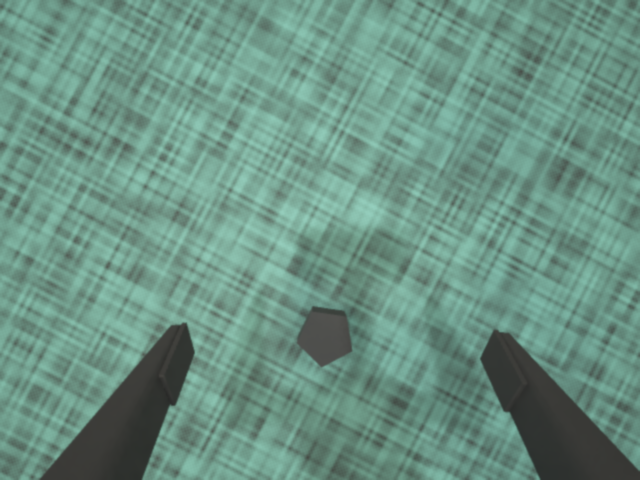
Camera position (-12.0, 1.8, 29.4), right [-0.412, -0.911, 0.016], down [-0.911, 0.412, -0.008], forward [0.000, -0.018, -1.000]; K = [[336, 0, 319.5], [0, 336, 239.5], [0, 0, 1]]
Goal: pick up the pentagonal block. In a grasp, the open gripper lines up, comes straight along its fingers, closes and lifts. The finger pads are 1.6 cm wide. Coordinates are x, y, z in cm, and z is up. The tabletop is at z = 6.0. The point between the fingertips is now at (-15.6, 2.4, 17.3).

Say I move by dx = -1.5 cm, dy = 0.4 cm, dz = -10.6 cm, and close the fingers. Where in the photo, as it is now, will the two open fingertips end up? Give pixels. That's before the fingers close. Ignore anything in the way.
(253, 315) and (410, 319)

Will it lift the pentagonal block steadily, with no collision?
Yes.

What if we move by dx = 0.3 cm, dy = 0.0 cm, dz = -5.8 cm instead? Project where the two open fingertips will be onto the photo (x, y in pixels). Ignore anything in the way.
(230, 300) and (428, 305)

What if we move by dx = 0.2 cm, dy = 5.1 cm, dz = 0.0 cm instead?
(56, 392) and (355, 398)

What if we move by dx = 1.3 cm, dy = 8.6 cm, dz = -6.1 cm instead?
(75, 349) and (274, 354)

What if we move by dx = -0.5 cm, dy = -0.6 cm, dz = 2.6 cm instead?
(185, 369) and (559, 377)
